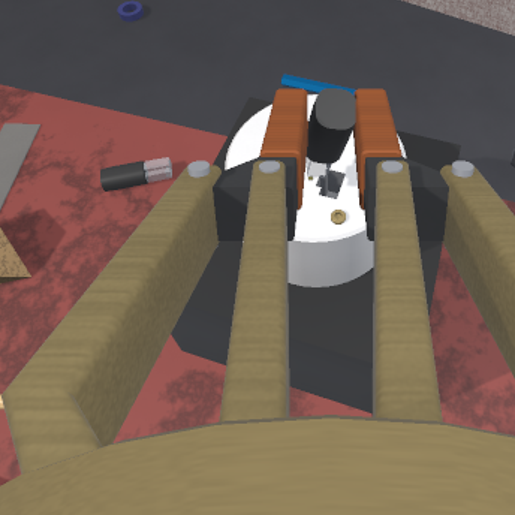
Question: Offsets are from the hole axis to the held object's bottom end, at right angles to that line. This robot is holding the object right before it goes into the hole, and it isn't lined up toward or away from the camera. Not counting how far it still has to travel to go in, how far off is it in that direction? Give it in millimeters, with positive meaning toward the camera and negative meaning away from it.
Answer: +1 mm
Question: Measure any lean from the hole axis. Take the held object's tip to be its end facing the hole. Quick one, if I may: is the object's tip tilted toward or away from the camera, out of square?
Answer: Away
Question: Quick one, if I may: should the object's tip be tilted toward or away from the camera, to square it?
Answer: Toward
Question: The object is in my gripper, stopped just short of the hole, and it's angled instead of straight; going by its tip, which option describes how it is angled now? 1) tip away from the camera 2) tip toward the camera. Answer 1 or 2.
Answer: 1
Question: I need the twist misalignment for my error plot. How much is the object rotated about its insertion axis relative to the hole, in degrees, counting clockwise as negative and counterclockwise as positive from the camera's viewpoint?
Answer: 16.8°
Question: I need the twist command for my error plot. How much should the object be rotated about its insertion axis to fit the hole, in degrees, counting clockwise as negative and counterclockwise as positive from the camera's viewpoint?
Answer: -16.8°
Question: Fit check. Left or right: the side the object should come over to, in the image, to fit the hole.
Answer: Right
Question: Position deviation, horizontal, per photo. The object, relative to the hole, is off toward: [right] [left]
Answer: Left
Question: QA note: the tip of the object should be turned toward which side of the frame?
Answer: Right
